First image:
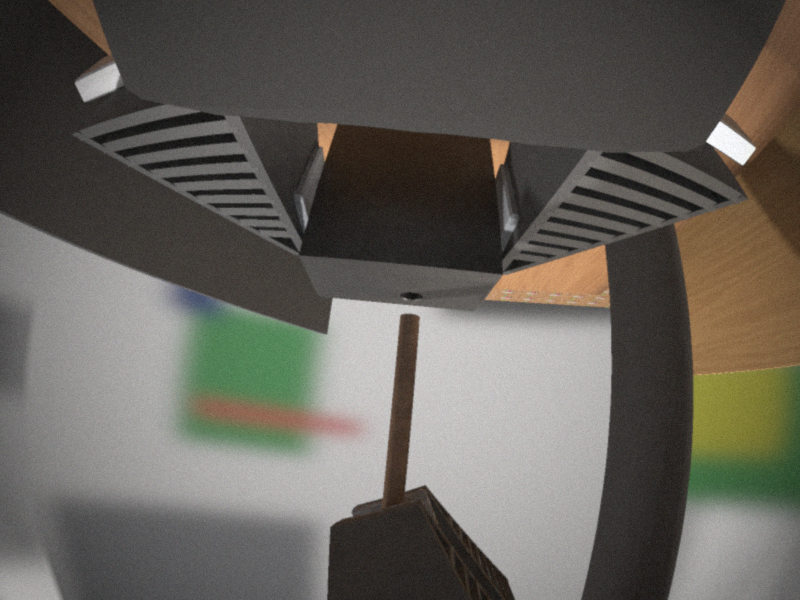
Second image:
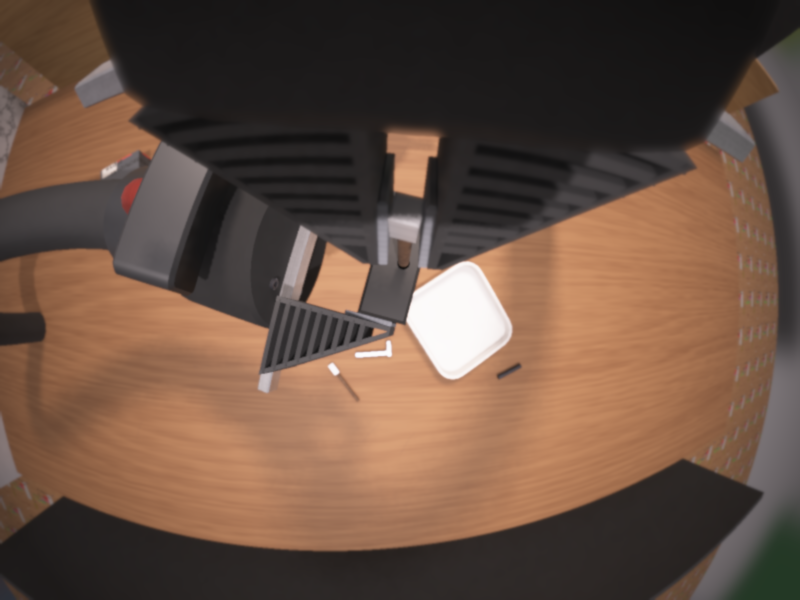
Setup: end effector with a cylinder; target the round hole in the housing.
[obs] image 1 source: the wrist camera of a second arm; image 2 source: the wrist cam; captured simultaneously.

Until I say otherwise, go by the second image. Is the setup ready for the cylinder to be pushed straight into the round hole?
Yes. It's lined up and straight, so slide it straight in.
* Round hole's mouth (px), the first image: (411, 296)
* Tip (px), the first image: (410, 316)
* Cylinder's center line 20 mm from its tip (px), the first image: (401, 414)
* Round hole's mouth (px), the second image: (403, 263)
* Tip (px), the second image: (403, 261)
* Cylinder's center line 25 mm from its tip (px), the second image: (404, 245)
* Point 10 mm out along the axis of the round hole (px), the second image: (403, 258)
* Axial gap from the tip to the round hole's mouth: 4.5 mm
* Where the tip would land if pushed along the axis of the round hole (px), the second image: (403, 263)
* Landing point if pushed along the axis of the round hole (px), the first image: (411, 296)
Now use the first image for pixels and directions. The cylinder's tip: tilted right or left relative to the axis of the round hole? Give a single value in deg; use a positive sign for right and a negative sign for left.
0
